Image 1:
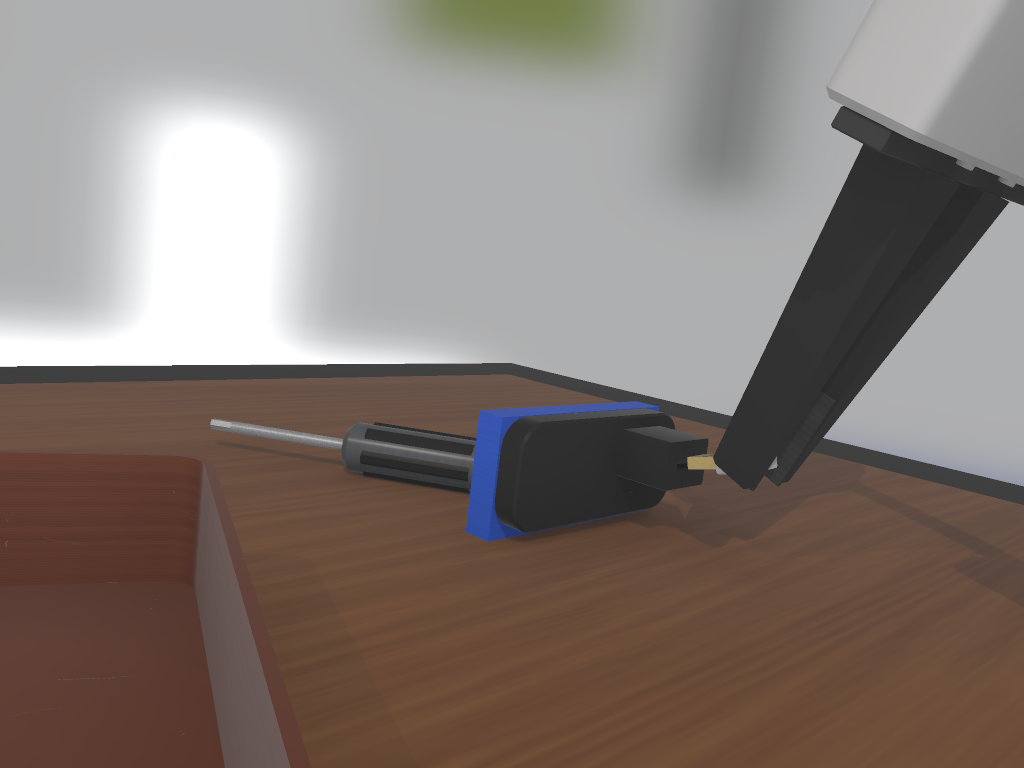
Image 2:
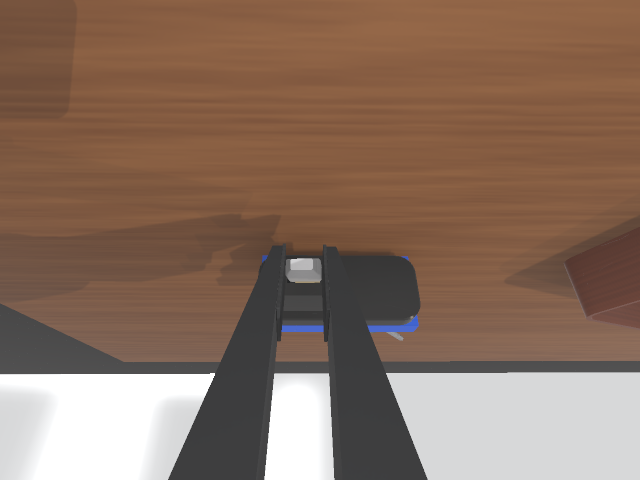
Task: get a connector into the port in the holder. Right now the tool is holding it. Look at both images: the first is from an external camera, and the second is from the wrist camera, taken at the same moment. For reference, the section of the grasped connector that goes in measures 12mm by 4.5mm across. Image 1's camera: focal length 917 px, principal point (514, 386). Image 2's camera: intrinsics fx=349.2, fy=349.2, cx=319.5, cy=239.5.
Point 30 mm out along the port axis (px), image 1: (756, 484)
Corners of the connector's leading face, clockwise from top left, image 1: (686, 457), (702, 454), (703, 466), (687, 469)
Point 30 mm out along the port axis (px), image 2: (297, 249)
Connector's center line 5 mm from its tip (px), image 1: (707, 461)
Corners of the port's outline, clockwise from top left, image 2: (287, 273), (311, 273), (311, 283), (286, 283)
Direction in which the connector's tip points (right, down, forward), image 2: [0.05, 0.30, 0.95]
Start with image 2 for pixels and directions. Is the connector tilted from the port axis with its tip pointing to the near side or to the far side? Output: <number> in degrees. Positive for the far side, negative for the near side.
13
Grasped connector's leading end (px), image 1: (695, 461)
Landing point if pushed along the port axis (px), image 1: (681, 457)
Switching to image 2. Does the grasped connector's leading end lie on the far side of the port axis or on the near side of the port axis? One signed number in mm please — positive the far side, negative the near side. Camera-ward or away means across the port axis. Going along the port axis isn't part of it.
-3
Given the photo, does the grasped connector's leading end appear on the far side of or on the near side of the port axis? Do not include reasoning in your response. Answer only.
Near side
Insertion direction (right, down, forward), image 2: [-0.02, 0.51, 0.86]
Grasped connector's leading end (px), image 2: (307, 278)
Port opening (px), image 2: (299, 278)
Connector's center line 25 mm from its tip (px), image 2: (302, 266)
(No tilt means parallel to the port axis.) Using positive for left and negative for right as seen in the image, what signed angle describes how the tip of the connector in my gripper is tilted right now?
-5°
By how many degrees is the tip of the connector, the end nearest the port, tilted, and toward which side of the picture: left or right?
5° to the right
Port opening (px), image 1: (686, 464)
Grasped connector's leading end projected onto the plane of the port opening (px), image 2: (307, 283)
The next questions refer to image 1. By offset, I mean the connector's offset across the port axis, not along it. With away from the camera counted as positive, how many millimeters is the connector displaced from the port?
-5 mm
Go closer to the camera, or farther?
Farther.
